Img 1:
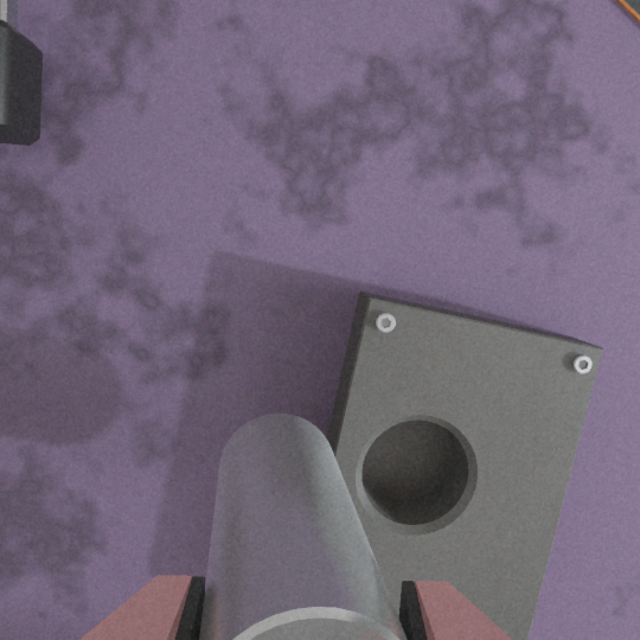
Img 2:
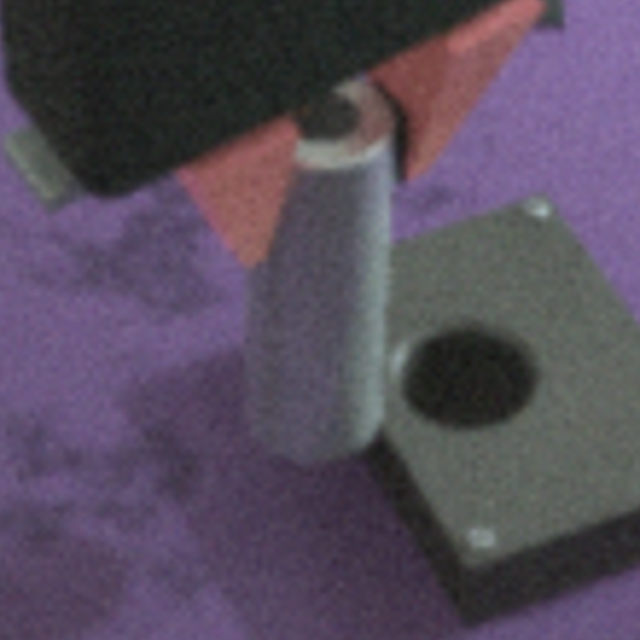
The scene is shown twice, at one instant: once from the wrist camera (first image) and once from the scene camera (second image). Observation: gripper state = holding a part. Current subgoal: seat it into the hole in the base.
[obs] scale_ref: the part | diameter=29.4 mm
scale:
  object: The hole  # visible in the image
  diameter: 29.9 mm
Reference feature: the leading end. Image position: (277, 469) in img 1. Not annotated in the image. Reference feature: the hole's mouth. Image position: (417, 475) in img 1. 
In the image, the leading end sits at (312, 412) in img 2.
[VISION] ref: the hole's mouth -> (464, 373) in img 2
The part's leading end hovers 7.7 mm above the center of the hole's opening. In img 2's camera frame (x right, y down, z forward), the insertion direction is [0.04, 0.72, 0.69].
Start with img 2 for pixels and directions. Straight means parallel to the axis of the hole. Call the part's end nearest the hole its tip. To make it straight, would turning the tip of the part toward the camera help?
No
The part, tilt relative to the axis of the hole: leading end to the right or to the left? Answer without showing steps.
left
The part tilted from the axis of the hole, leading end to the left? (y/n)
yes
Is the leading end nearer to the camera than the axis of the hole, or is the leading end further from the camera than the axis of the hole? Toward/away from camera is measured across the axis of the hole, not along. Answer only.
nearer
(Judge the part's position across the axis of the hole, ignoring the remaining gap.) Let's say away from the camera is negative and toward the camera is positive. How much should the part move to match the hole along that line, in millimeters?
-18.1 mm
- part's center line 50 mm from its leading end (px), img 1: (291, 573)
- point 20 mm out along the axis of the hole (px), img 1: (434, 506)
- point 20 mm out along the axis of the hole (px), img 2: (466, 311)
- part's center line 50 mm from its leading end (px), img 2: (317, 245)
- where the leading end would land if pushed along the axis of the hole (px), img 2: (313, 435)
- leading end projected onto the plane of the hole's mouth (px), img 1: (277, 459)
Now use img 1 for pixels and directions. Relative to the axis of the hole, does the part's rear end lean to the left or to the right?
right
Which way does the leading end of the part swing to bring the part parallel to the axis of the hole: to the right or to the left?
right
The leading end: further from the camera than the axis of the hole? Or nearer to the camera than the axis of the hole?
nearer
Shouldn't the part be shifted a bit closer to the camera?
No
